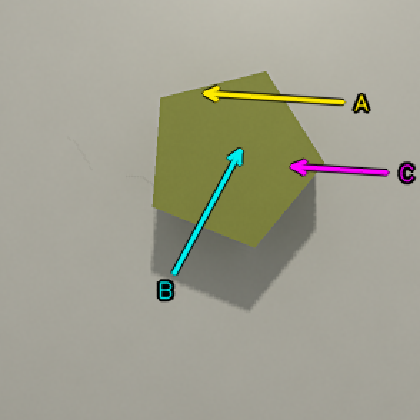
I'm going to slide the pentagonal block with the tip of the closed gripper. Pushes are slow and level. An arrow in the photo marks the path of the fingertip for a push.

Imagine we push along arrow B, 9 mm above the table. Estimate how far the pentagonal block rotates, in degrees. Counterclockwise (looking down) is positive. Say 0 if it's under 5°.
0
